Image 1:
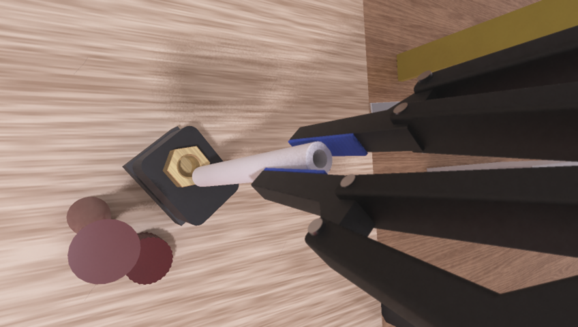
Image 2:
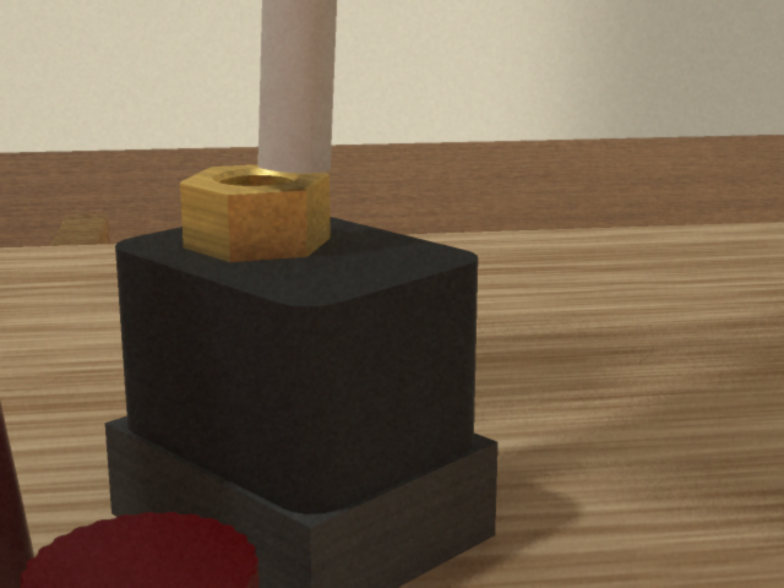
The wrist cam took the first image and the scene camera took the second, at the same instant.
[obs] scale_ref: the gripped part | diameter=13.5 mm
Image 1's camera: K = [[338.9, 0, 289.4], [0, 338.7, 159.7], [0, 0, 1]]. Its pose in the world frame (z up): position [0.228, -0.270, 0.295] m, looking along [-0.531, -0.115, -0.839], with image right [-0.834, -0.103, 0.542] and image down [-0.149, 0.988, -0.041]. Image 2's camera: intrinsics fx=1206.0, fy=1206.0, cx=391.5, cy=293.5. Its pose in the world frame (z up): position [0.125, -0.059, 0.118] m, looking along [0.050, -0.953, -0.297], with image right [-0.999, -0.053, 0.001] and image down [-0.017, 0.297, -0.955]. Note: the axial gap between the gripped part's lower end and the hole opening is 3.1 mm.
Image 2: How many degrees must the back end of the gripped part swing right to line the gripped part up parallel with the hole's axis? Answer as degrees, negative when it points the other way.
-3

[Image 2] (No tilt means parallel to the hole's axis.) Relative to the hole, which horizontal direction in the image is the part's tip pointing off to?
Left

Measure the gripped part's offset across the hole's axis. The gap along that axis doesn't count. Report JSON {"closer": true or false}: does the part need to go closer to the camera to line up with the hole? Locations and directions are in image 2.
{"closer": false}

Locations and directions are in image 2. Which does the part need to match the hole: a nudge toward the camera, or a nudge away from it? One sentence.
It needs a nudge away from the camera.

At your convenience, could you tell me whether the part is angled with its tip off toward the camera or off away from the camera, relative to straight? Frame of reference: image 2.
Toward

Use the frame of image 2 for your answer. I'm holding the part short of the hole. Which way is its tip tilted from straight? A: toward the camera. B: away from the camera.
A
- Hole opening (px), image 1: (189, 166)
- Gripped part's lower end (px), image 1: (202, 176)
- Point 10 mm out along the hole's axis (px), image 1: (194, 166)
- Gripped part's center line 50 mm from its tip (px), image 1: (236, 171)
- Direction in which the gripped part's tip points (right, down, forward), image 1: [-0.59, 0.10, 0.80]
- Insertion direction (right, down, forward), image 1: [-0.54, 0.04, 0.84]
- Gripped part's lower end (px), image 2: (294, 167)
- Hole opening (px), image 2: (255, 176)
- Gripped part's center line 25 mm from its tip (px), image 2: (298, 30)
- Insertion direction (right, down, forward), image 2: [0.00, 0.95, 0.30]
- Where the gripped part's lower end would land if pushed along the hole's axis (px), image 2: (294, 183)
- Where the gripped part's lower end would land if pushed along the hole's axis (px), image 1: (200, 176)
